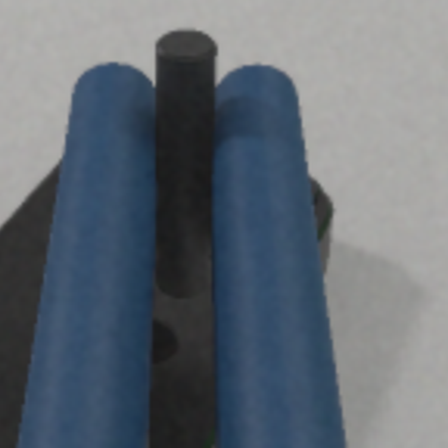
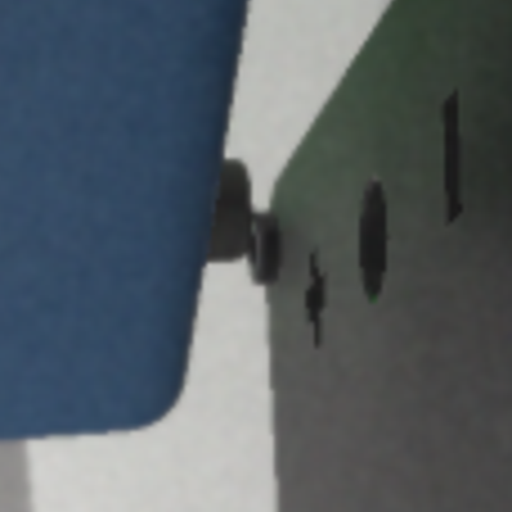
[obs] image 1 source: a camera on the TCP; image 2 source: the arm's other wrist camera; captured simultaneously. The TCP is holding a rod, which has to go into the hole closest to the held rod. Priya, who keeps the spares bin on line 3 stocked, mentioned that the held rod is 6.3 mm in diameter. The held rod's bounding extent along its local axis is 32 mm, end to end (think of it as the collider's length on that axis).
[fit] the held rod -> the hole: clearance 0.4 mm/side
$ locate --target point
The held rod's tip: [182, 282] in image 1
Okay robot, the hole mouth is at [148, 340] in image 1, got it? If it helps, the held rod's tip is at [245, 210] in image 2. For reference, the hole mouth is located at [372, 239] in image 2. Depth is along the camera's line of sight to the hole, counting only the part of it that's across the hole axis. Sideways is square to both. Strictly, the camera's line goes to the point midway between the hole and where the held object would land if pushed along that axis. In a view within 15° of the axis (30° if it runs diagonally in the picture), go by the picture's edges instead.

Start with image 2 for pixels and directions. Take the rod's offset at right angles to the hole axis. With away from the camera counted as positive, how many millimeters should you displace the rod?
-3.6 mm

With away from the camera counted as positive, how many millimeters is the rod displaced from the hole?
3.6 mm

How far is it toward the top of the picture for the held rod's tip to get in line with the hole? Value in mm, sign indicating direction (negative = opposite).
-2.4

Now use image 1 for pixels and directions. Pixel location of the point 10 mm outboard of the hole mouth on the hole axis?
[147, 276]

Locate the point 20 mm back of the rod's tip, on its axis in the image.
[184, 139]

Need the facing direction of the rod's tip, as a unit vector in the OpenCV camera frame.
[-0.01, 0.82, 0.57]

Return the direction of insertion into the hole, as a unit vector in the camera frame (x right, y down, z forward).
[-0.01, 0.82, 0.57]

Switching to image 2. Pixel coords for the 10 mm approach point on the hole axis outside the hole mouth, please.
[221, 250]

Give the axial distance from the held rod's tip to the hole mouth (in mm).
7.8

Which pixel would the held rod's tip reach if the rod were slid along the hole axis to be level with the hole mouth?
[360, 201]

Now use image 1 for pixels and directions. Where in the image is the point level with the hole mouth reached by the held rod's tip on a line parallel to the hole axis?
[182, 332]

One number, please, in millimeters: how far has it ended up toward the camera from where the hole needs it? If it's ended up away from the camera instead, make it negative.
-1.5 mm
